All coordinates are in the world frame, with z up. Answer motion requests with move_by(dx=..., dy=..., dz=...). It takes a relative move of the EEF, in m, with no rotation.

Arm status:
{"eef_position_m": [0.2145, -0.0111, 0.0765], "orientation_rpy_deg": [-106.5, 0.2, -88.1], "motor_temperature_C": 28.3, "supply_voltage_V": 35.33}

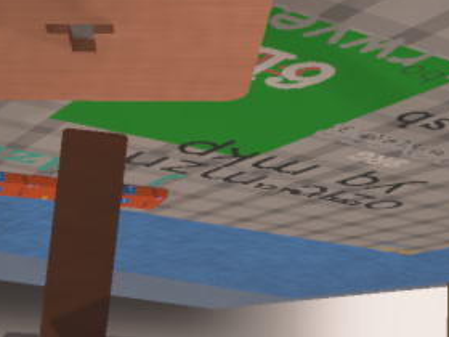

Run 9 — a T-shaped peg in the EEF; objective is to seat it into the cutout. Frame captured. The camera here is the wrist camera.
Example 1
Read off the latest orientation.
[-106.5, 0.2, -88.1]
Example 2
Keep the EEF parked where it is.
move_by(dx=0.0000, dy=0.0000, dz=0.0000)
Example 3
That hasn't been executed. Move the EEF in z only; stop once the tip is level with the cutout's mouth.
move_by(dx=0.0000, dy=0.0000, dz=-0.0207)
